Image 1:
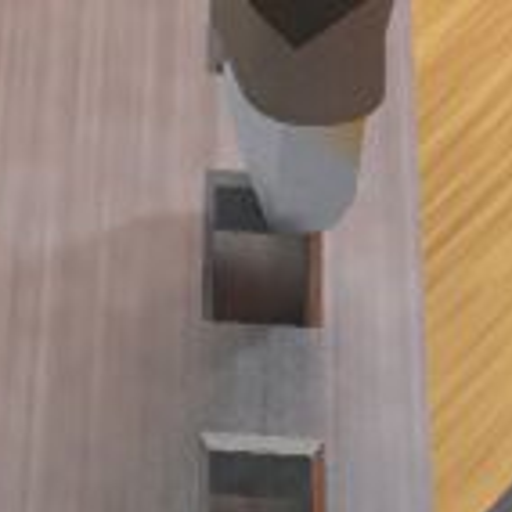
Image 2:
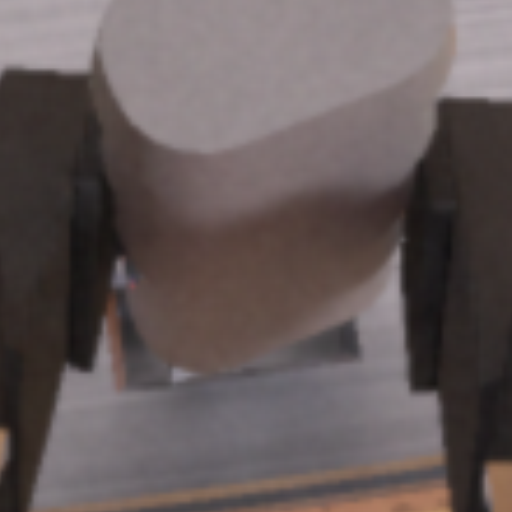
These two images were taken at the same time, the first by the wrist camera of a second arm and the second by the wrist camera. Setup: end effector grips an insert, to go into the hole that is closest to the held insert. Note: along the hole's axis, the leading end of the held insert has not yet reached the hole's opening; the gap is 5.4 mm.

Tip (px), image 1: [283, 186]
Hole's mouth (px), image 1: [262, 247]
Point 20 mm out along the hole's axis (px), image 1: [281, 61]
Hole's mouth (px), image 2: [230, 318]
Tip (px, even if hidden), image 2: [256, 315]
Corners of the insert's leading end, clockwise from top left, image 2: [172, 316], [315, 258], [340, 314], [196, 373]
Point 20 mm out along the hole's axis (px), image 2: [231, 256]
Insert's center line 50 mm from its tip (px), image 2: [269, 119]
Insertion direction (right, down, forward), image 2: [-0.01, 0.41, 0.91]
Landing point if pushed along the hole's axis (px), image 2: [255, 330]
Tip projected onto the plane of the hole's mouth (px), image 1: [278, 234]
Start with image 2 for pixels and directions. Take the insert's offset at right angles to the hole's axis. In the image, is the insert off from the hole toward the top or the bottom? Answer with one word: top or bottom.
bottom
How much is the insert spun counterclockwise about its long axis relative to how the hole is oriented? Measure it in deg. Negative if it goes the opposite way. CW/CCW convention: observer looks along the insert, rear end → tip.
15
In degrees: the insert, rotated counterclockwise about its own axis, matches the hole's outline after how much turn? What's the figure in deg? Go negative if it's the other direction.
-15
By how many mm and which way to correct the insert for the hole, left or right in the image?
2.2 mm left
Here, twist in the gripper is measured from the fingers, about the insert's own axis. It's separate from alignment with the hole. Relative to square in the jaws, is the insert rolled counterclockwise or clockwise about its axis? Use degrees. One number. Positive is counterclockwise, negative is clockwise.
27
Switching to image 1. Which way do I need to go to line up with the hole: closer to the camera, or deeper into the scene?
Closer to the camera.
